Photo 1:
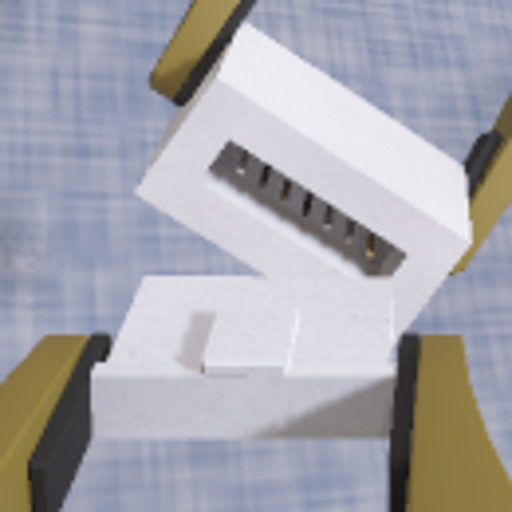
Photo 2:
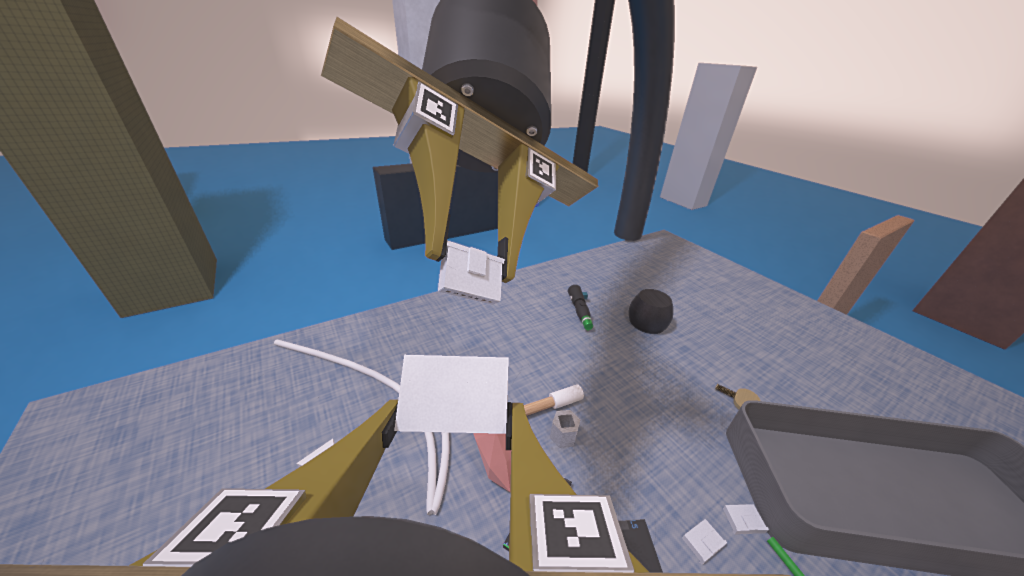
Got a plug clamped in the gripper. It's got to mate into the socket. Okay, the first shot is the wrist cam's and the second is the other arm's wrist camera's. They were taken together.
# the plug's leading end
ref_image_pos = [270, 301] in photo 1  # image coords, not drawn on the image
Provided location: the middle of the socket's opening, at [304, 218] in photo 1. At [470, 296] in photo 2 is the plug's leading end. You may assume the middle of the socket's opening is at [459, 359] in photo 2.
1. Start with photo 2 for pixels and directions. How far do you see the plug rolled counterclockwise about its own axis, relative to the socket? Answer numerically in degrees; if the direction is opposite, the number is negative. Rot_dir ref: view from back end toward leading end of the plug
34
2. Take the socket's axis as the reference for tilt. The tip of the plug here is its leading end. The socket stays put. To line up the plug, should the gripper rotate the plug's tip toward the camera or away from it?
Rotate the tip 2° away from the camera.
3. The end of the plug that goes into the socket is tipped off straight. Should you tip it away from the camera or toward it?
away
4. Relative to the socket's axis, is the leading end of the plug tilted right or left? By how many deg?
0°
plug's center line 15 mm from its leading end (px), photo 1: [250, 384]
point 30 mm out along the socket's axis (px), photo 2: [466, 281]
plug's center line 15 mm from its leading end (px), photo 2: [472, 261]
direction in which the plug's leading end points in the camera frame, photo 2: [-0.02, 0.93, -0.36]
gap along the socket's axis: 23.7 mm
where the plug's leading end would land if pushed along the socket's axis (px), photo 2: [465, 359]
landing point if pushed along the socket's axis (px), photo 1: [292, 205]
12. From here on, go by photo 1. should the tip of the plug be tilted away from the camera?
yes
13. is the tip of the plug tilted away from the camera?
no
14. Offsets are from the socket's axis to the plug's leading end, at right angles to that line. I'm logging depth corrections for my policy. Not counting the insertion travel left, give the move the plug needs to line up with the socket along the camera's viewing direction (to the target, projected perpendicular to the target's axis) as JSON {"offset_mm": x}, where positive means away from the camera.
{"offset_mm": 1.3}
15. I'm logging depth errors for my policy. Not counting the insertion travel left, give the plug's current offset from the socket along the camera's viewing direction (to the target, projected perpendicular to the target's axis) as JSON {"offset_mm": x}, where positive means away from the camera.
{"offset_mm": -1.3}
